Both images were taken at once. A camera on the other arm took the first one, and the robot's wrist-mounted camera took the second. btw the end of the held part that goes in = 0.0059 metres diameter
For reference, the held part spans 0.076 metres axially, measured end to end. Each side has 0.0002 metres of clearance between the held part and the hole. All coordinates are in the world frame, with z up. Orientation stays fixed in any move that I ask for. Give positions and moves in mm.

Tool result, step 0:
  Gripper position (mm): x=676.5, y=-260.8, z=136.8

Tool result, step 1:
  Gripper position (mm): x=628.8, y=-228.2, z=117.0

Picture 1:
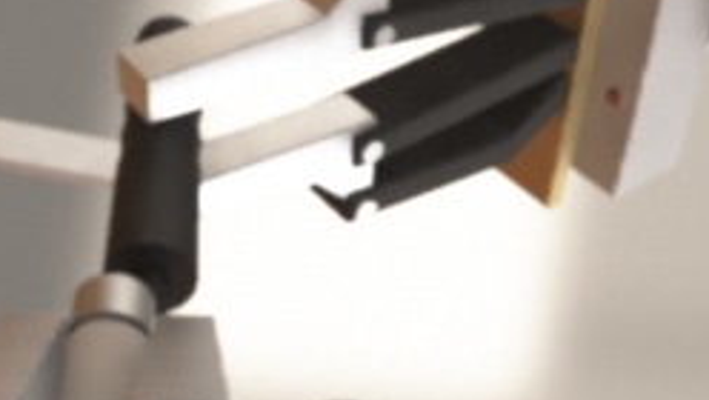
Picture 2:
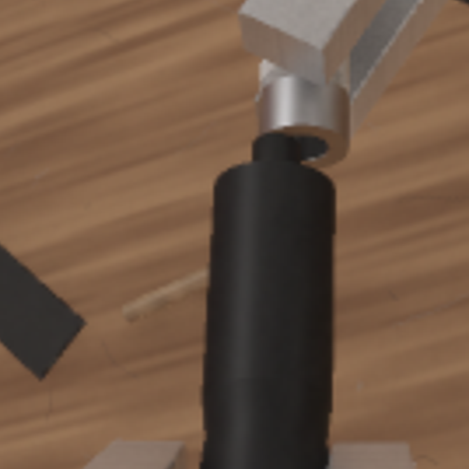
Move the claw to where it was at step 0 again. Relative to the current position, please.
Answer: x=47.7, y=-32.6, z=19.8
